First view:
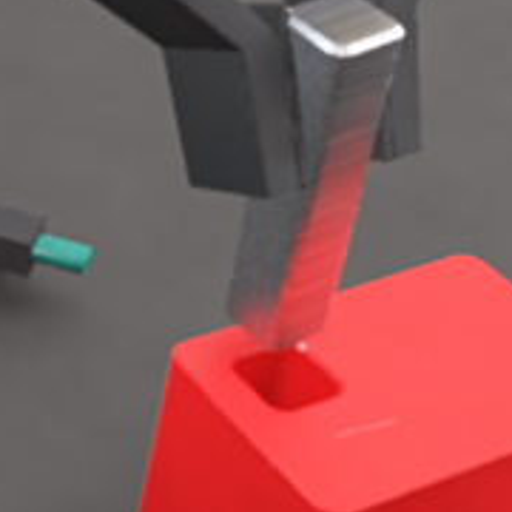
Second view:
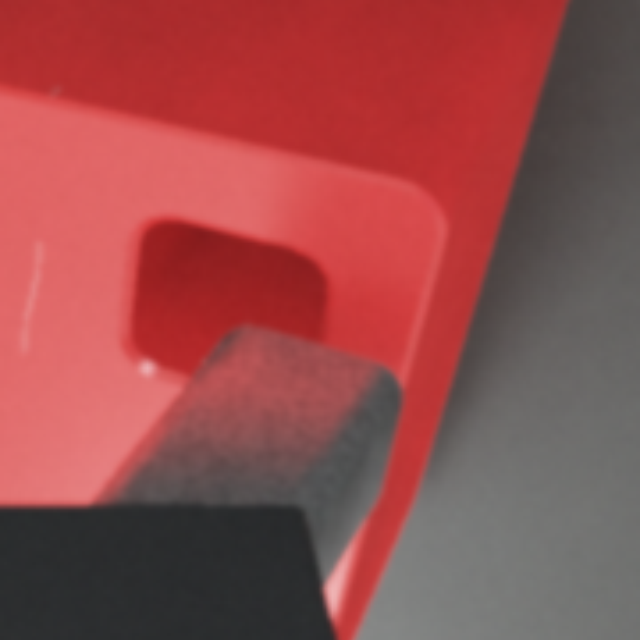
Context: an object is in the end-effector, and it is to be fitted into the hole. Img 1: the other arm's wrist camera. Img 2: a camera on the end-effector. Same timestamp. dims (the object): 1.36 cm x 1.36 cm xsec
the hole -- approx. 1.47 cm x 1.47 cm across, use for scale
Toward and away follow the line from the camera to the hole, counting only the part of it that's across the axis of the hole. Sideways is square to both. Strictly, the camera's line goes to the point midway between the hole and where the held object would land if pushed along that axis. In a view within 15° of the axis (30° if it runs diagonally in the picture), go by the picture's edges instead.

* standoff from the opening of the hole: 4.5 mm
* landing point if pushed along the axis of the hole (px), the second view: (322, 379)
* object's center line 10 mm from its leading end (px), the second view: (254, 485)
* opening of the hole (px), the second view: (220, 316)
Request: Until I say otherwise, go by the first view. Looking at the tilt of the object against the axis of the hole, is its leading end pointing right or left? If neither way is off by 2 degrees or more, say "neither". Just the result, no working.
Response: neither
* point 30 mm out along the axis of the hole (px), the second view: (59, 567)
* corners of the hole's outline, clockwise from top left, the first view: (224, 359), (292, 337), (349, 390), (279, 414)
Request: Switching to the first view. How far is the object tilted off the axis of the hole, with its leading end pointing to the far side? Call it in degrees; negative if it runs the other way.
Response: 6
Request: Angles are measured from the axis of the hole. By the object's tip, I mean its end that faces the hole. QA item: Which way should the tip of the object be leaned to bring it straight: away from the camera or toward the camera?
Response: The tip should be leaned 6° toward the camera.
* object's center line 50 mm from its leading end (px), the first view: (327, 87)
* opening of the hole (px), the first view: (286, 374)
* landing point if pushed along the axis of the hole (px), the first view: (269, 340)
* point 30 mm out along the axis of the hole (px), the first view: (324, 234)
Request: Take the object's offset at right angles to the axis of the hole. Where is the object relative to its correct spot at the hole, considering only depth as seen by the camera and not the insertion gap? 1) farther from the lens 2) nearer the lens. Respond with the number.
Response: 1
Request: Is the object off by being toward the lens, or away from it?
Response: Away from the lens, 7.9 mm.
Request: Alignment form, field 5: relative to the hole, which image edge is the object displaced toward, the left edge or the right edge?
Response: Left edge
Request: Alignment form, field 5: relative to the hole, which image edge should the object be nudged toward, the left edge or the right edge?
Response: Right edge
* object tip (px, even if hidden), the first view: (274, 320)
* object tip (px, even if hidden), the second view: (303, 413)
